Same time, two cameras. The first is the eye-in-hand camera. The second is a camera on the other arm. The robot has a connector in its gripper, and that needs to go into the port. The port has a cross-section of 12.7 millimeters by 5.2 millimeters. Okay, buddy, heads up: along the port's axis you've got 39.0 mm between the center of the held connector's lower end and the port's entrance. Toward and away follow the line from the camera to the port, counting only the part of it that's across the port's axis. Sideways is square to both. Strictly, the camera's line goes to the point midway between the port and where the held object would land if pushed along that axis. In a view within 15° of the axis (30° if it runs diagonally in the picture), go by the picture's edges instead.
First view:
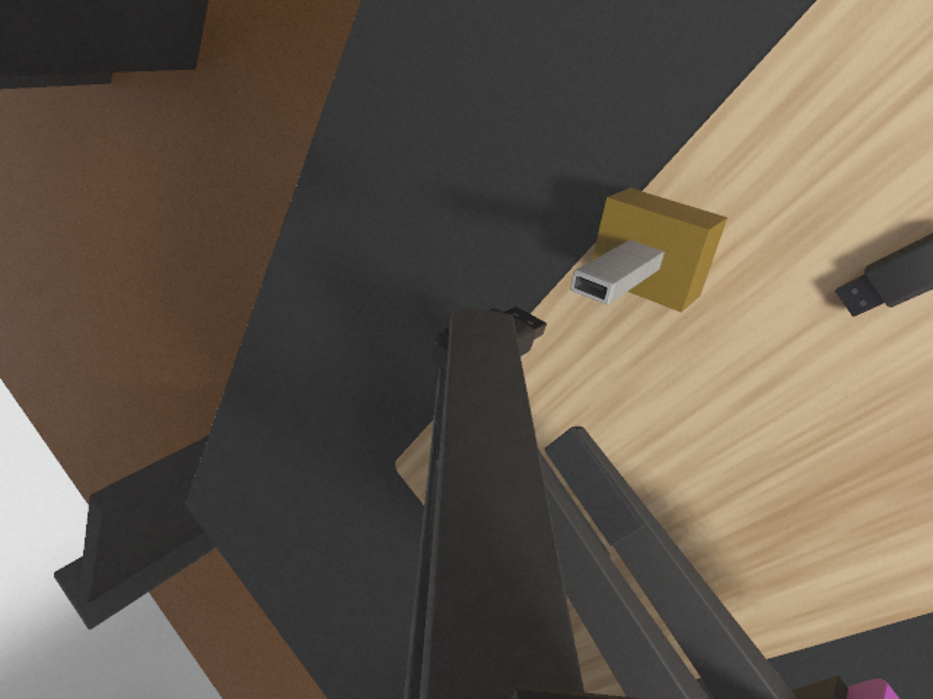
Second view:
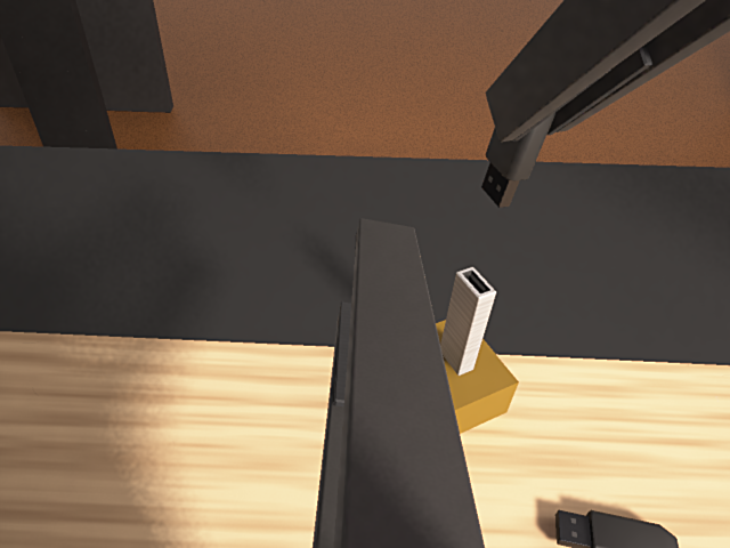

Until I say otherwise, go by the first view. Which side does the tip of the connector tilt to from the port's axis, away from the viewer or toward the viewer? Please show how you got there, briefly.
If it were straight, the connector would be seen about 38° from end-on
It's seen about 32° from end-on
Its rear end leans 38 - 32 = 6° toward the viewer, so its tip points away from the viewer
=> Away
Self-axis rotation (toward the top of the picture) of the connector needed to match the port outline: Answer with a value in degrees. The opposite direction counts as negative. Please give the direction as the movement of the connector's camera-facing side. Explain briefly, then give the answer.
Across its tip, its midline runs from (514, 312) to (545, 329)
Matched to the port, that would run from (513, 313) to (546, 327)
So it's rolled about 6° toward the bottom of the picture
=> 6
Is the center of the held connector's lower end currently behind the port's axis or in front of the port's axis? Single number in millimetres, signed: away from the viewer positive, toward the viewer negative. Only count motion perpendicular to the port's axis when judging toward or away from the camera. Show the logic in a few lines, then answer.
The first view: tip at (529, 320), port at (590, 287)
The second view: tip at (494, 197), port at (476, 281)
Let g be the gap along the axis, d the offset away from the first view's camera, and s the offset downward in the first view
s ≈ -1.2 mm
In the first view it looks 21.4 mm out along the axis: 0.53 g + 0.85 d = 21.4
In the second view it looks 29.6 mm out along the axis: 0.74 g - 0.05 d - 0.67 s = 29.6
Solving: g = 39.0 mm, d = 0.9 mm
=> 0.9
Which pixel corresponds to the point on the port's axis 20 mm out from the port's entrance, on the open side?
(563, 304)
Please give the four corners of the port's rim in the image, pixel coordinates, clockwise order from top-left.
(576, 275), (608, 287), (604, 300), (573, 287)
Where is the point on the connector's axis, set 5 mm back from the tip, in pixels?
(521, 324)
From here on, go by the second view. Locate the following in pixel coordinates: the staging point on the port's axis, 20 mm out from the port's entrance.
(486, 242)
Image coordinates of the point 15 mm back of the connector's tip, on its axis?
(509, 159)
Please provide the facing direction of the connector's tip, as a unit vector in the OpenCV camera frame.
[-0.16, 0.73, 0.66]
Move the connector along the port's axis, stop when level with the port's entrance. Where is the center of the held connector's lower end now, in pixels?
(474, 279)
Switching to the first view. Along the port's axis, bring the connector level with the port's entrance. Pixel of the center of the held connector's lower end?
(586, 285)
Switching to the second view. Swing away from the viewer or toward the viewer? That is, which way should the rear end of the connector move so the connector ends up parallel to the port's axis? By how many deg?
3° toward
